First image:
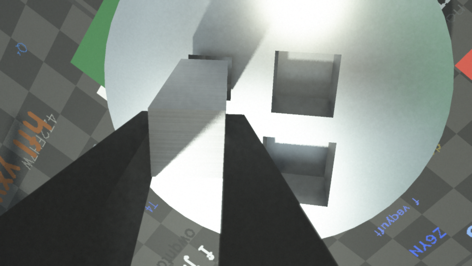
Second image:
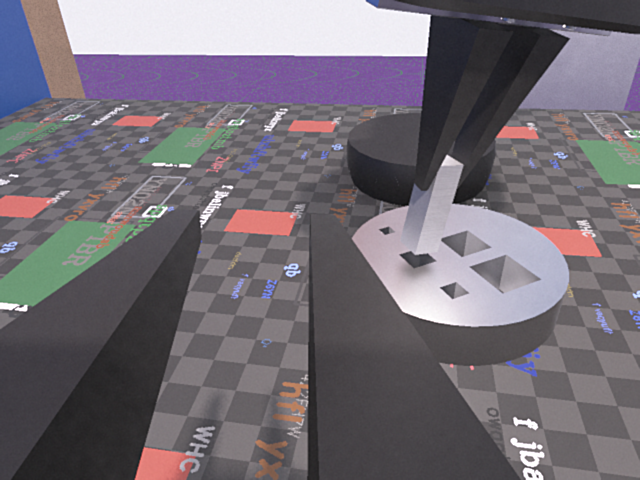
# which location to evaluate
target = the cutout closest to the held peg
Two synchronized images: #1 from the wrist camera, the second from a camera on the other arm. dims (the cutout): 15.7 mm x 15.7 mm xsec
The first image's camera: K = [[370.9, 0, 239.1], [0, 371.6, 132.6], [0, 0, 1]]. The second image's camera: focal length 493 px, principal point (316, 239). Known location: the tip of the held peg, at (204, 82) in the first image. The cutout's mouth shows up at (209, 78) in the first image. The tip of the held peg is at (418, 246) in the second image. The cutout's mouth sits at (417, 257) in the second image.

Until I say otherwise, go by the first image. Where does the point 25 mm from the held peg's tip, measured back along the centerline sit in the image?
(198, 104)
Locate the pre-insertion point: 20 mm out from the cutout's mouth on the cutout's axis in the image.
(194, 91)
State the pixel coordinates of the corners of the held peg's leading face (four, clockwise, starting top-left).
(181, 58), (227, 60), (226, 105), (181, 103)
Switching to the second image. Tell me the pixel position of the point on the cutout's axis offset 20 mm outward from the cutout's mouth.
(420, 228)
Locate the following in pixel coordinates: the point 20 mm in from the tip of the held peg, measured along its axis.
(427, 215)
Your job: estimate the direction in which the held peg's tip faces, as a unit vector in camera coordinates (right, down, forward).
[-0.14, 0.86, 0.49]
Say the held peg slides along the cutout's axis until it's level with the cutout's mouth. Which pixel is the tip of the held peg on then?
(417, 257)
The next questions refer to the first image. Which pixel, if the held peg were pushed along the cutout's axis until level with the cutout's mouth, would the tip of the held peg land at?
(209, 77)
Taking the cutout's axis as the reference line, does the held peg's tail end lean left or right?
Right
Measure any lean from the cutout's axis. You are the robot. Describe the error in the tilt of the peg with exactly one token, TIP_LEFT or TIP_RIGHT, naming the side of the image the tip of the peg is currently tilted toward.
TIP_LEFT
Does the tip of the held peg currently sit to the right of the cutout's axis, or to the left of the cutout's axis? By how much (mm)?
0.0 mm
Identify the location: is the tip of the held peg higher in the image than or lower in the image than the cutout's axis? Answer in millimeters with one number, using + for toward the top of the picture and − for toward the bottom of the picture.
+0.1
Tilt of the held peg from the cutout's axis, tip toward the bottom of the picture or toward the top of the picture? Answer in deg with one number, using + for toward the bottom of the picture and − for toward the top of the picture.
-1
